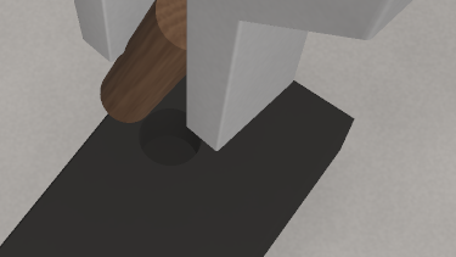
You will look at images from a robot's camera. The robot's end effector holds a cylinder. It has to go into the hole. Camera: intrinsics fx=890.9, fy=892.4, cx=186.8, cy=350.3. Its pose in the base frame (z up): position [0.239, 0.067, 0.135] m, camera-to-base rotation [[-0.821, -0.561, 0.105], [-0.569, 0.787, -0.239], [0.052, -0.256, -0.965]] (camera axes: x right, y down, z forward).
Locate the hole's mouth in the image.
(170, 136)

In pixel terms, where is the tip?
(127, 94)

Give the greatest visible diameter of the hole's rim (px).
63

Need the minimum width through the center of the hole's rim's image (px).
57

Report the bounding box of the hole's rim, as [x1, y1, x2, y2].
[138, 108, 201, 165]

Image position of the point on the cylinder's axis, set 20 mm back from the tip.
(160, 52)

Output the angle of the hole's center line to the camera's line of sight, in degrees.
28

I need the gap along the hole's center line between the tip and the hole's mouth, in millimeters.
8.7

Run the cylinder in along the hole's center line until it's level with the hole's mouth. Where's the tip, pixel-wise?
(128, 125)

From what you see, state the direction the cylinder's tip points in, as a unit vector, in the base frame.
[0.33, -0.09, -0.94]

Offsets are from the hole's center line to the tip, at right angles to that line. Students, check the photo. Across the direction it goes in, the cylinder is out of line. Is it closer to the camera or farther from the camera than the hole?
Farther

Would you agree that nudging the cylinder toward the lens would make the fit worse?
No

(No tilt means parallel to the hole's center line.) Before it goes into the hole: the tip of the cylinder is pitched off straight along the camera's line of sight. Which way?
Away from the lens

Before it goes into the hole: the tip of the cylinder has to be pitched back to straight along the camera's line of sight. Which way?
Toward the lens

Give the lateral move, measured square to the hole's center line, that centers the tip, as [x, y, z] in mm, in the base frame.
[-6.4, -2.2, 0.0]

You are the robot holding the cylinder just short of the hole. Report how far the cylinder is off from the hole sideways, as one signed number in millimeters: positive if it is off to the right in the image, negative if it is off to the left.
-6.5 mm

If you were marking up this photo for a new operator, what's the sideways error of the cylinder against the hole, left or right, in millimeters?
Left, 6.5 mm

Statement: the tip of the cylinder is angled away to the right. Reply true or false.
false

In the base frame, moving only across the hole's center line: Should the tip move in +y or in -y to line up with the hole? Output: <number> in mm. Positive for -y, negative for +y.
2.2
